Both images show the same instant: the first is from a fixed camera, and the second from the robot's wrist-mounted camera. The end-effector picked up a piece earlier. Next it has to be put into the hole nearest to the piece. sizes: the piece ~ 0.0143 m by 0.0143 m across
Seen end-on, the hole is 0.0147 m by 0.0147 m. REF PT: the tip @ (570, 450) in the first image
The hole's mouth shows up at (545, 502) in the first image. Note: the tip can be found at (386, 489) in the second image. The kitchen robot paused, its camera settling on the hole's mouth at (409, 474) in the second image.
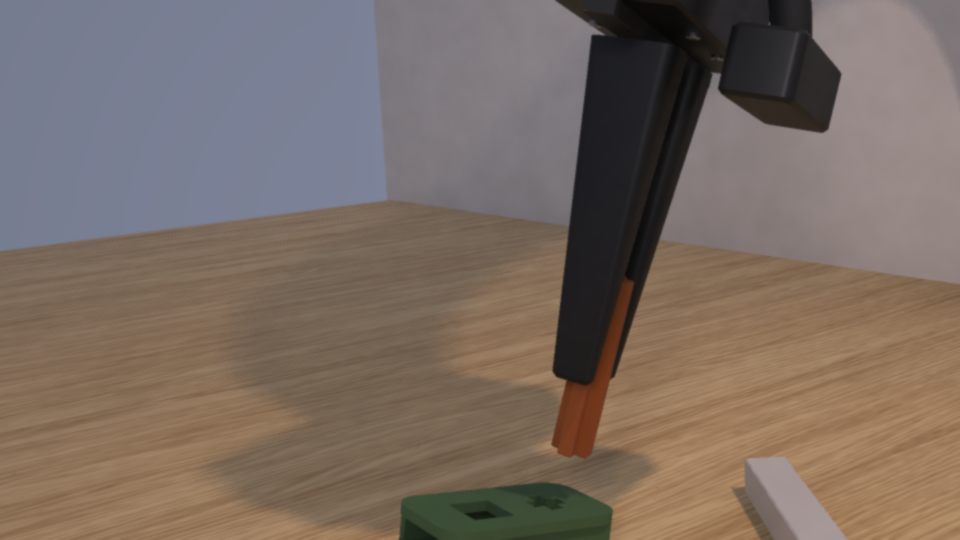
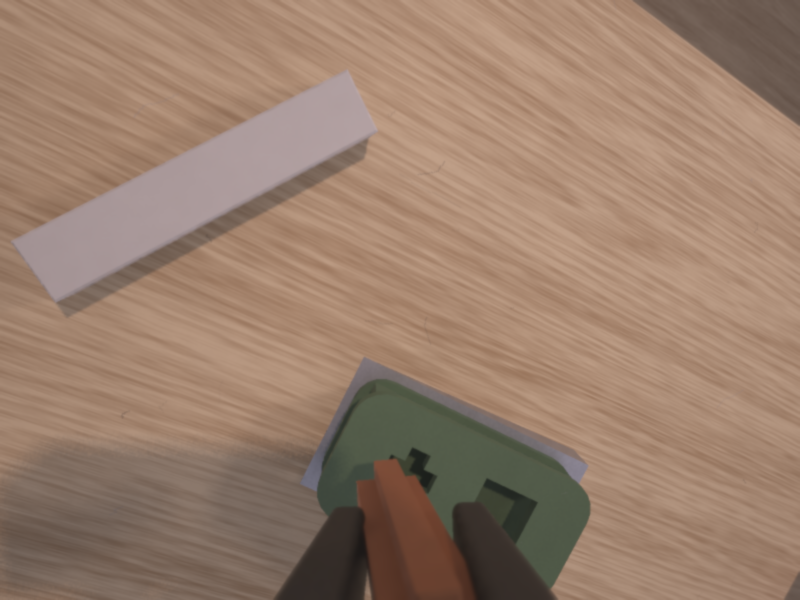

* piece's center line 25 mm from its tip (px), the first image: (586, 388)
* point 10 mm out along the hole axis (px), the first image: (548, 476)
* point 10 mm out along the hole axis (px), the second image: (412, 490)
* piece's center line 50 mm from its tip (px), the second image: (419, 584)
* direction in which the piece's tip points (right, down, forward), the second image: [-0.12, 0.06, 0.99]
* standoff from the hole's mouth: 19.1 mm
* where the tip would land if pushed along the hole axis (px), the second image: (383, 458)
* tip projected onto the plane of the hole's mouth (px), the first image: (565, 501)
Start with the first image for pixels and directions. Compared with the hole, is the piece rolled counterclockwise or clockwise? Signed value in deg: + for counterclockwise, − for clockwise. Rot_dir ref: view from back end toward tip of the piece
29
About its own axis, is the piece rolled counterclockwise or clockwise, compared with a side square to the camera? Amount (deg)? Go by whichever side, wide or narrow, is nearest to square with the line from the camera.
clockwise, 18 degrees
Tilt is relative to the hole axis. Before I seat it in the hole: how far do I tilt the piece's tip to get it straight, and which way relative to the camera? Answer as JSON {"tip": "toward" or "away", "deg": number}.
{"tip": "toward", "deg": 7}
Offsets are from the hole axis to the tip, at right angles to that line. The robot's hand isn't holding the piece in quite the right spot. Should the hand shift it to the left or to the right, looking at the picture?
It should shift it to the left.
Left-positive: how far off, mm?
-7.1 mm
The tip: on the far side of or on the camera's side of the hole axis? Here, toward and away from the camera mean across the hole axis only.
far side
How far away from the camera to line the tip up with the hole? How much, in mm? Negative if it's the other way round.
-4.9
